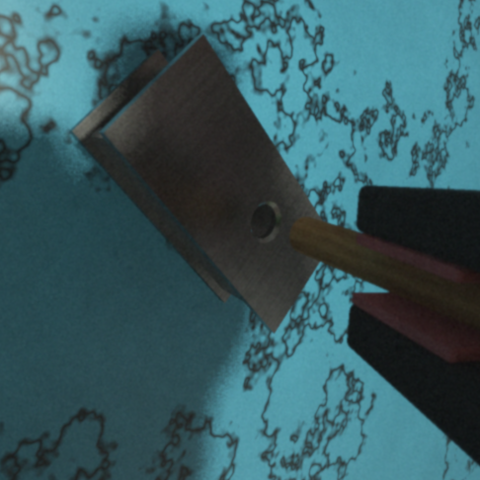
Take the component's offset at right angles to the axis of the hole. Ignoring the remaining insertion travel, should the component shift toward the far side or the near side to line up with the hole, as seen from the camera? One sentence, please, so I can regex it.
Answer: It should shift toward the far side.
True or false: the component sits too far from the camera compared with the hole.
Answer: False
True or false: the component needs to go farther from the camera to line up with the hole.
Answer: True
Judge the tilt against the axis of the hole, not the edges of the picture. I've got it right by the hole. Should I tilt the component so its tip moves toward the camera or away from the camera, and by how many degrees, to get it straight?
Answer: Tip toward the camera, 9°
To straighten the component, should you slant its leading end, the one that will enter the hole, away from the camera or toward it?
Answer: toward
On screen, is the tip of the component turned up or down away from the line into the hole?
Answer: up
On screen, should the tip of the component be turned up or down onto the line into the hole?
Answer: down
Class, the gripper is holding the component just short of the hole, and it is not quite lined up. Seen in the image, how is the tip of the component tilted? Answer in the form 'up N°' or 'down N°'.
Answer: up 3°
